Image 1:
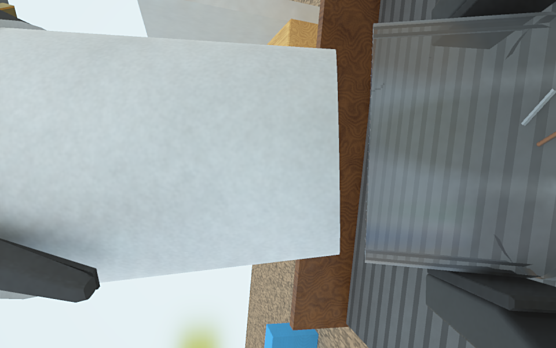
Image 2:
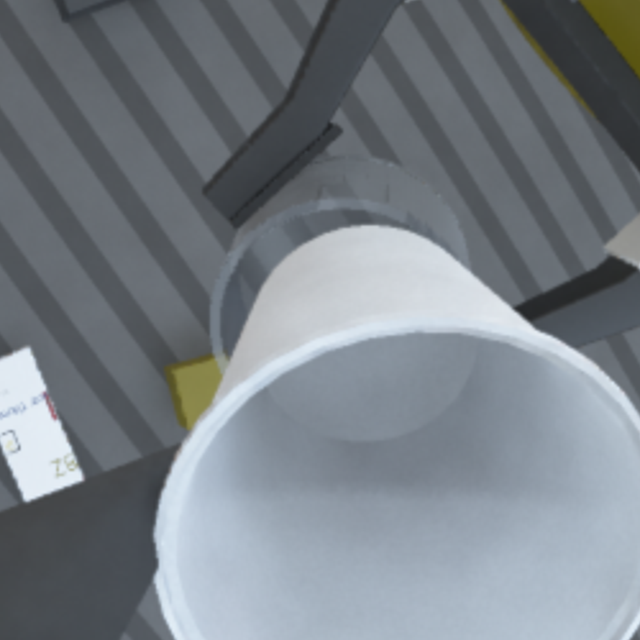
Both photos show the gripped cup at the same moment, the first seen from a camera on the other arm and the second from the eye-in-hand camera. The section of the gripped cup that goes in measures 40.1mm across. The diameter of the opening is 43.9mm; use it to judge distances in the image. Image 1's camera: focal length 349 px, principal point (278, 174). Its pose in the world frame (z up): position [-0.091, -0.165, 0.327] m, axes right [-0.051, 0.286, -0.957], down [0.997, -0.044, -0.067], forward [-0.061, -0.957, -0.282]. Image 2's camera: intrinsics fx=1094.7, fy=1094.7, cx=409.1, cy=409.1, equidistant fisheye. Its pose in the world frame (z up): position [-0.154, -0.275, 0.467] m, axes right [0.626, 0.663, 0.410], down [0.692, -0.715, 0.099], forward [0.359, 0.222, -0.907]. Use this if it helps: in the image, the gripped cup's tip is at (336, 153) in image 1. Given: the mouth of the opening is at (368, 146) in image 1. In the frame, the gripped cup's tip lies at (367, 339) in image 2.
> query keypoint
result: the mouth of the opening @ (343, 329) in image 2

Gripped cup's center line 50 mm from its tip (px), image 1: (112, 159)
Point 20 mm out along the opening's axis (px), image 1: (276, 145)
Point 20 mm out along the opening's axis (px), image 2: (338, 377)
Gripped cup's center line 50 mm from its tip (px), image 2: (401, 487)
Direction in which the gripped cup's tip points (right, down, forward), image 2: [-0.12, -0.44, 0.89]
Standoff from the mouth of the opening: 6.3 mm
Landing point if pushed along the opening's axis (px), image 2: (367, 325)
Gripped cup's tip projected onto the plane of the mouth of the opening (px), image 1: (368, 154)
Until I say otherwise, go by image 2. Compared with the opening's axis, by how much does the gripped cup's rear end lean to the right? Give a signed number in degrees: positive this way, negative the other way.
+6
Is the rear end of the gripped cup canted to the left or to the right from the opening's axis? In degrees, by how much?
Right, 6 degrees
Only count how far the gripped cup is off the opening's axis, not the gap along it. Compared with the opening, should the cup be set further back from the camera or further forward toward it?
Further back
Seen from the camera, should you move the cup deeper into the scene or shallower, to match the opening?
Deeper
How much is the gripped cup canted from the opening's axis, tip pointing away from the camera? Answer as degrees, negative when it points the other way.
+1
